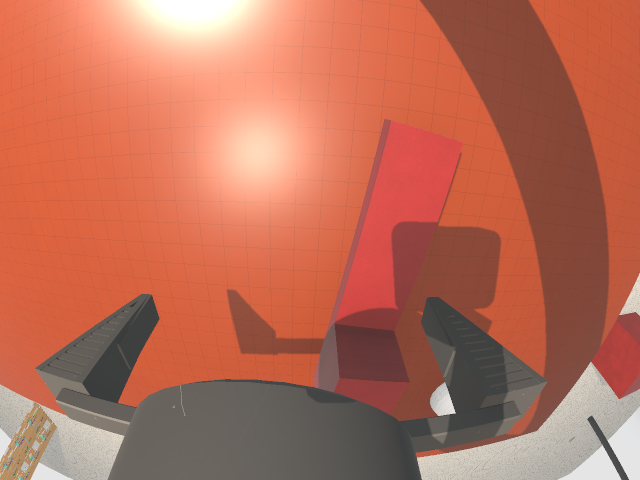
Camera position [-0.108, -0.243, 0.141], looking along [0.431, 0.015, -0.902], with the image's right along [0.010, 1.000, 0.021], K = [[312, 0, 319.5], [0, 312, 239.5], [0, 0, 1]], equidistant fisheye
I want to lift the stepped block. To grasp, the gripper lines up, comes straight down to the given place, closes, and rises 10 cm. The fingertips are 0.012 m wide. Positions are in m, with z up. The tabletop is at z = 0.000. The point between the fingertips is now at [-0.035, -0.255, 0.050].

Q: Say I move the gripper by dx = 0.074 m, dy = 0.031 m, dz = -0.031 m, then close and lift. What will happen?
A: It's held firmly, and lifts cleanly.

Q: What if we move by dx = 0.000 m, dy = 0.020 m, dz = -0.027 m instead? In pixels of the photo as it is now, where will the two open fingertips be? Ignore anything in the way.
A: [218, 272] and [446, 272]

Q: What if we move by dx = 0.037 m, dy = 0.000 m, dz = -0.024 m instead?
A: [194, 335] and [397, 337]

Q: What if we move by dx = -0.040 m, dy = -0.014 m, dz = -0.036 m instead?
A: [144, 187] and [379, 183]

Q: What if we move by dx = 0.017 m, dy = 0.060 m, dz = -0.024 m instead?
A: [306, 306] and [506, 298]

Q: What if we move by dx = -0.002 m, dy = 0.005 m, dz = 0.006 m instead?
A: [158, 312] and [440, 314]

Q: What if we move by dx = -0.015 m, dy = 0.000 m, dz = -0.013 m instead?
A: [159, 258] and [419, 259]

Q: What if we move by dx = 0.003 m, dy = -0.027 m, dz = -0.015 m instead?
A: [122, 290] and [349, 297]
